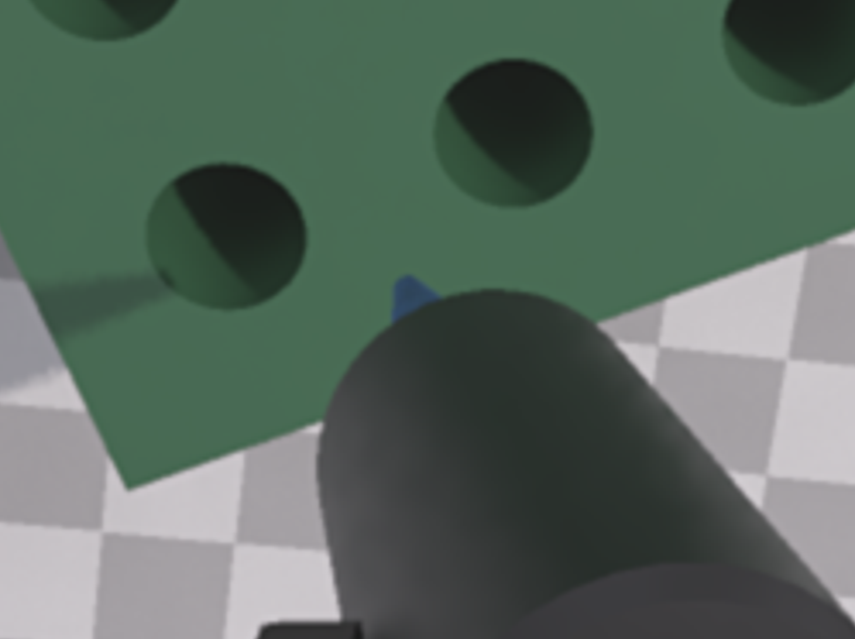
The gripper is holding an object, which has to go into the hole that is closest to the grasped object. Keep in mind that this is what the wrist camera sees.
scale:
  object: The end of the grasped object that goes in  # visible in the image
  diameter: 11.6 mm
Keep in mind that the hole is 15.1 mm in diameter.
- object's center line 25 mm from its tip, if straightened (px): (385, 442)
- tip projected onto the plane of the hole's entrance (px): (425, 162)
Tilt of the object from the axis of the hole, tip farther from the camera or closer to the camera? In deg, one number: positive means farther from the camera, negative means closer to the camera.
+14
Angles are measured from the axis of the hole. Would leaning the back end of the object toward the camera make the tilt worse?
Yes
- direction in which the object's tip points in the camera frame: [-0.24, -0.03, 0.97]
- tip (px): (407, 289)
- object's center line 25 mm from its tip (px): (441, 360)
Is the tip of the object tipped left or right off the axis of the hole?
left
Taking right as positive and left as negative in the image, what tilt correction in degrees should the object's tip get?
8°
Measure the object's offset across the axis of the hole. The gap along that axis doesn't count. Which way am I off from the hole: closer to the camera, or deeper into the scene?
Deeper into the scene.
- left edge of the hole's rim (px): (433, 127)
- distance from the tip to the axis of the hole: 0.87 cm
